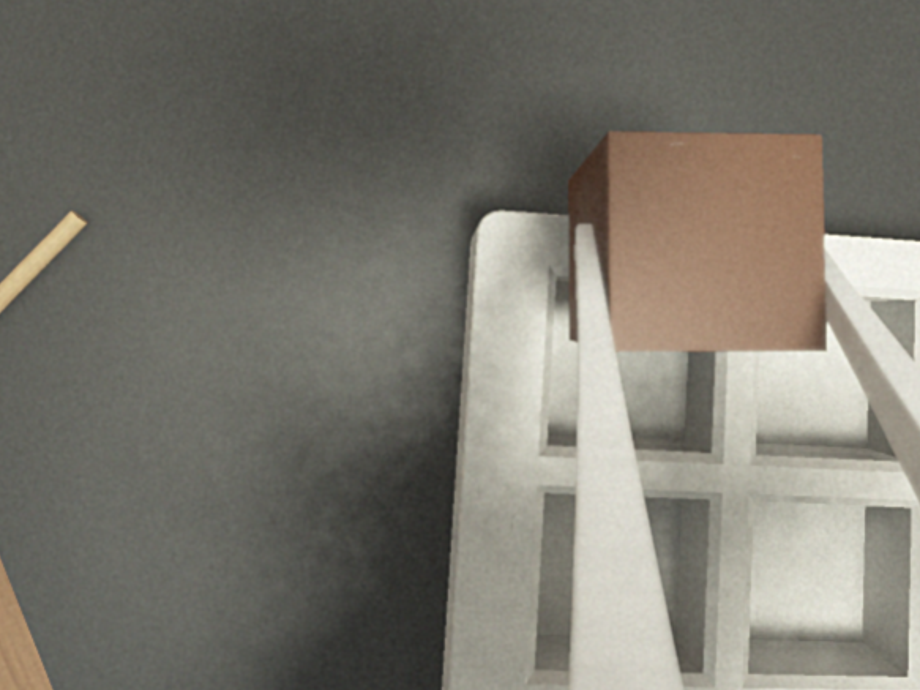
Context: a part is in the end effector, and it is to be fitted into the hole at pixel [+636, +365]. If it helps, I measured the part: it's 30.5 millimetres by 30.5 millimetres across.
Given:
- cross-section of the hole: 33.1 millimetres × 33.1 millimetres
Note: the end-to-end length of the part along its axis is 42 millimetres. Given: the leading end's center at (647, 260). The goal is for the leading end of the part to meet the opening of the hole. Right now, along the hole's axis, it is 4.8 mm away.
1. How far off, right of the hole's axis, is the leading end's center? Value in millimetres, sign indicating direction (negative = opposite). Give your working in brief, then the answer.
Leading end at (647, 260), hole at (636, 365)
Gap along the axis ≈ 4.8 mm
Pushed straight in, it lands at (641, 261)
Its miss has a component of 5.9 px right
Scale that way ≈ 4.98 px/mm
Offset = 5.9 / 4.98 = 1.2 mm
So: 1.2
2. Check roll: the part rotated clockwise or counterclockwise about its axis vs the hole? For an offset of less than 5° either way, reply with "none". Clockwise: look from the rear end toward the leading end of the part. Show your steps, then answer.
Across its leading end, its midline runs from (646, 181) to (648, 340)
Matched to the hole, that would run from (651, 181) to (643, 339)
So it's rolled about 3° counterclockwise
So: none
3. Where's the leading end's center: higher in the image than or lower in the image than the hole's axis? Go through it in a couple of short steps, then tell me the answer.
Leading end at (647, 260), hole at (636, 365)
Gap along the axis ≈ 4.8 mm
Pushed straight in, it lands at (641, 261)
Its miss has a component of 103.6 px up in the image
Scale that way ≈ 5.1 px/mm
Offset = 103.6 / 5.1 = 20.3 mm
So: higher
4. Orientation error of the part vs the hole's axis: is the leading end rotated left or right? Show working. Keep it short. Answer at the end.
Leading end at (647, 260)
30 mm back along its center line: (692, 247)
If it were straight, that would be at (700, 247)
The difference has a component of 7.4 px left
At about 6.29 px/mm, that's 7.4 / 6.29 = 1.2 mm
Its rear end leans asin(1.2 / 30) = 2° that way, so its leading end points right
So: right
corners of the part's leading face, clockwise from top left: (568, 180), (724, 181), (727, 340), (568, 340)
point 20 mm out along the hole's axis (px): (666, 372)
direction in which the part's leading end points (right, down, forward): [-0.06, 0.07, 1.00]
